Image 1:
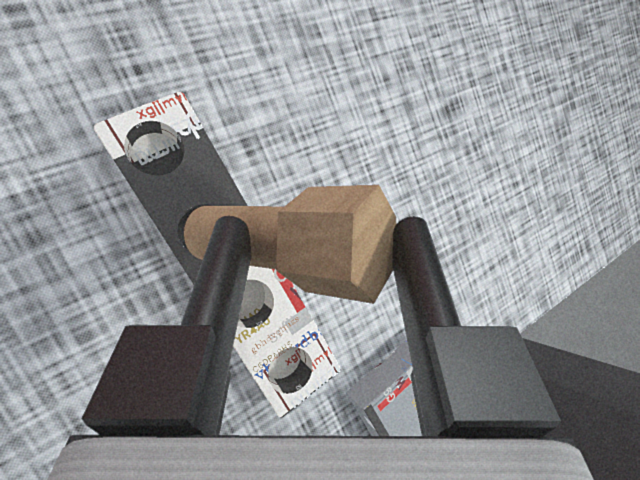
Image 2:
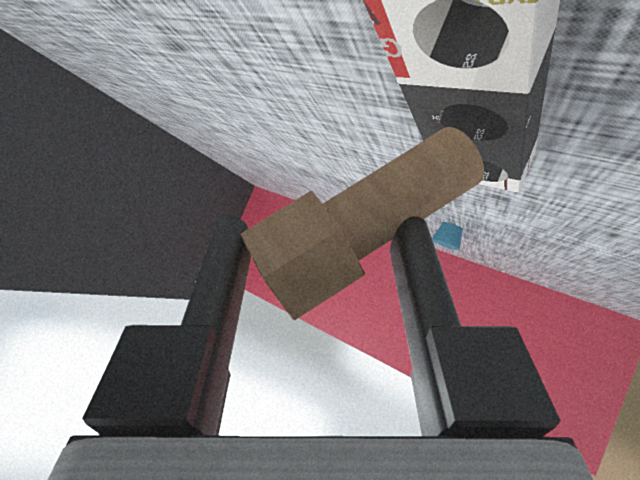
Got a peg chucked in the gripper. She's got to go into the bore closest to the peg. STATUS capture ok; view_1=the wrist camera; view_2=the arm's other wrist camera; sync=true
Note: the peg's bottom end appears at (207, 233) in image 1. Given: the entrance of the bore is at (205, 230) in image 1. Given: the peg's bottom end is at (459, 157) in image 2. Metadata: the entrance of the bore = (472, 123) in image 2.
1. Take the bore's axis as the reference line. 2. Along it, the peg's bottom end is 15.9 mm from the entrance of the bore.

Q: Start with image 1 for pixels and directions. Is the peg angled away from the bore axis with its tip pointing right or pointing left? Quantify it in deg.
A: Left, 35°

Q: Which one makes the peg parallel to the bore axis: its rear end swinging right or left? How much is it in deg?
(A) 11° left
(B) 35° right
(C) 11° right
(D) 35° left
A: D

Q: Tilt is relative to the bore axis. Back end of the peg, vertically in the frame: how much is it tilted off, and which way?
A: 3°, down

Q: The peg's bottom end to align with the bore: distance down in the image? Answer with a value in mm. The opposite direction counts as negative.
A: -1.7

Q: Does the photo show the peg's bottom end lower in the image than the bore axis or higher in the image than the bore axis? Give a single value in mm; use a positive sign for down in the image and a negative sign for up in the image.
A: 1.7

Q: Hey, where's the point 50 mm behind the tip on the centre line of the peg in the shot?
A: (287, 238)

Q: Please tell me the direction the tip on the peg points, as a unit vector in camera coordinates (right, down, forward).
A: [-0.84, -0.06, 0.54]

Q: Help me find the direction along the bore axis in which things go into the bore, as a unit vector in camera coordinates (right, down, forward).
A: [-0.38, -0.01, 0.93]

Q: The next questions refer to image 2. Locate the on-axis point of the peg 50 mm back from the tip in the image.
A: (356, 222)

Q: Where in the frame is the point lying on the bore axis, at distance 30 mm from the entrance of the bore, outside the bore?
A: (445, 190)

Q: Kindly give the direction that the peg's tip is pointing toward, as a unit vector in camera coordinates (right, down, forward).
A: [0.84, -0.53, 0.07]

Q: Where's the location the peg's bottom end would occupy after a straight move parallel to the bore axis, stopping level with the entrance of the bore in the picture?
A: (473, 121)

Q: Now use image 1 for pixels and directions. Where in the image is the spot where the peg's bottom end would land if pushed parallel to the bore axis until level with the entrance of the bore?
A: (205, 233)

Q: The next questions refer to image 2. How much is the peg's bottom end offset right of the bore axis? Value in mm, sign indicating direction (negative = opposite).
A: 0.3
